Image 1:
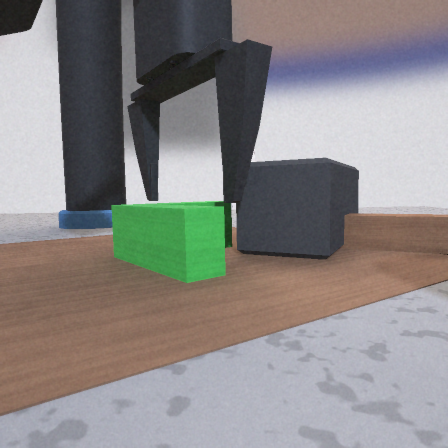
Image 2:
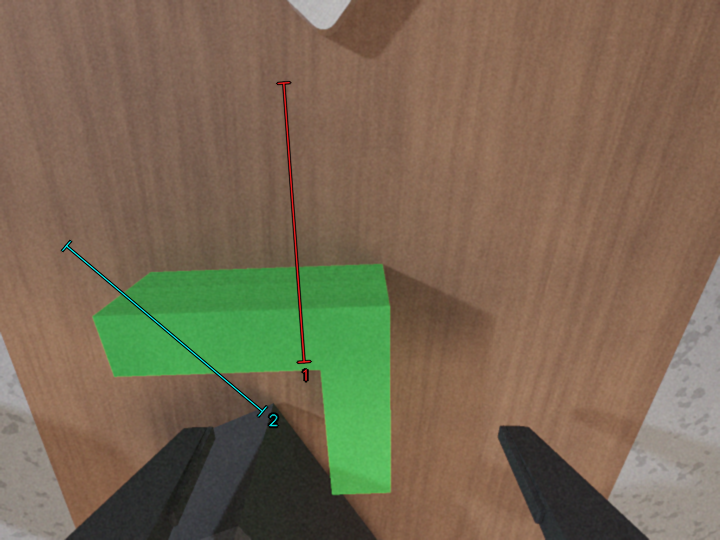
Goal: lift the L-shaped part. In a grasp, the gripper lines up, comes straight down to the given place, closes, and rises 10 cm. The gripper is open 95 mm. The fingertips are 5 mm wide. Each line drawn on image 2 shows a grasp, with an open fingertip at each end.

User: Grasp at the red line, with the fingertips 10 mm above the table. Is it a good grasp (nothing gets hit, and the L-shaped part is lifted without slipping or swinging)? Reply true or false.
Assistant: true

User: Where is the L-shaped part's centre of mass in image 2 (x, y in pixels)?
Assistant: (301, 352)
